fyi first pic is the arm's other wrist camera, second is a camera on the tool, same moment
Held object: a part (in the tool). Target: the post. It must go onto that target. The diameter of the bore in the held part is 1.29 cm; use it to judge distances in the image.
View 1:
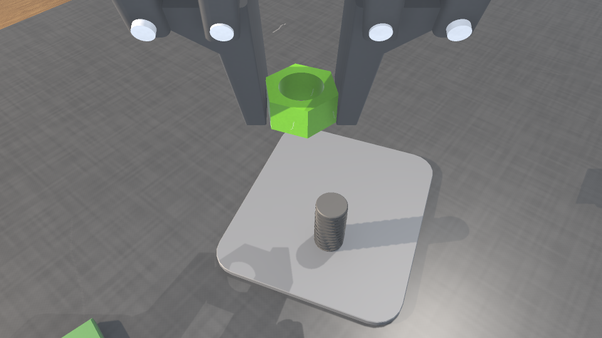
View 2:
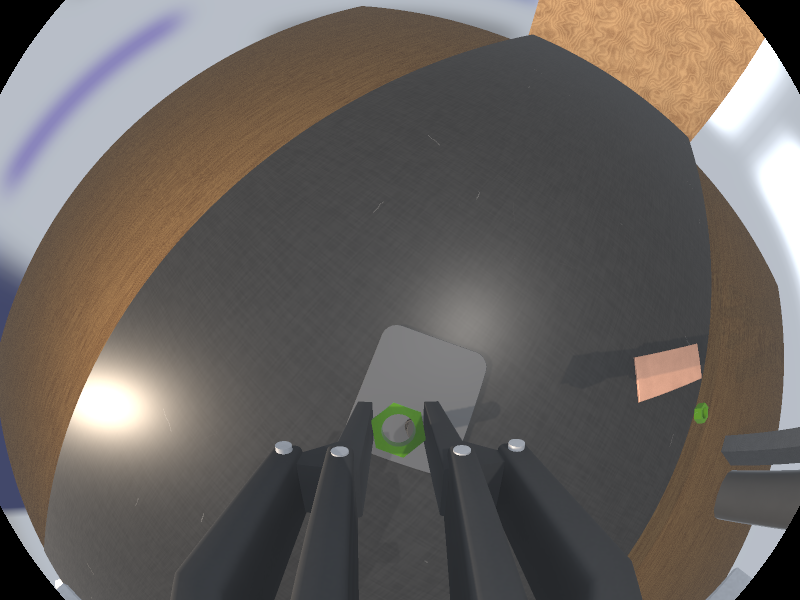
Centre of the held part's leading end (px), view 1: (301, 113)
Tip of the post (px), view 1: (331, 204)
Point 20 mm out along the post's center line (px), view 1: (335, 166)
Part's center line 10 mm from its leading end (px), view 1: (301, 86)
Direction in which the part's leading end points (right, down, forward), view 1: [0.00, 0.66, 0.75]
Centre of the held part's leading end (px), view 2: (398, 427)
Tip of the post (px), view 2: (417, 430)
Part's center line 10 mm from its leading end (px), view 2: (398, 430)
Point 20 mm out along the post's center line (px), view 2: (420, 435)
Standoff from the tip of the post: 37.1 mm
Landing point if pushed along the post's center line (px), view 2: (397, 420)
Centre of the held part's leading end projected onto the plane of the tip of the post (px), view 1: (301, 191)

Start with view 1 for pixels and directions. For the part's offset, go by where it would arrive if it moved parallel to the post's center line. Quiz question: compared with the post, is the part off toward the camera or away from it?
Away from it

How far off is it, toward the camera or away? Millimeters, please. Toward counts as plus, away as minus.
-5.3 mm

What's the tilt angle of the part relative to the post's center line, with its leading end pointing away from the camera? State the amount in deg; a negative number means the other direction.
0

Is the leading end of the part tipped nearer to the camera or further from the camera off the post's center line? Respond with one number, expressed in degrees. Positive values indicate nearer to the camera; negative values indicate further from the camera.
0
